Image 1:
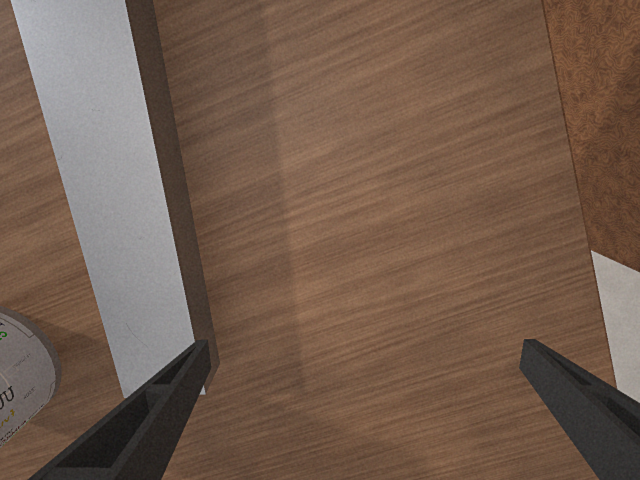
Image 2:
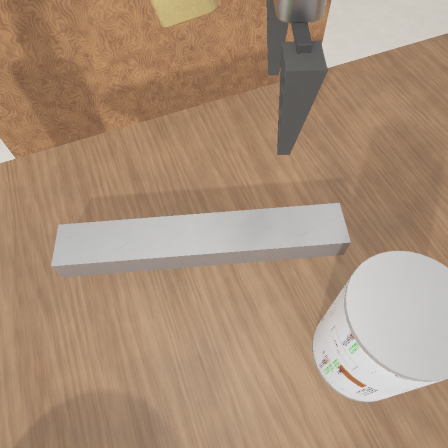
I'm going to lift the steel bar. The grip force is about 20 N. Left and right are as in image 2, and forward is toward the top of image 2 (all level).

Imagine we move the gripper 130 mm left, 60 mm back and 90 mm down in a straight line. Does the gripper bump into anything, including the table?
Yes.
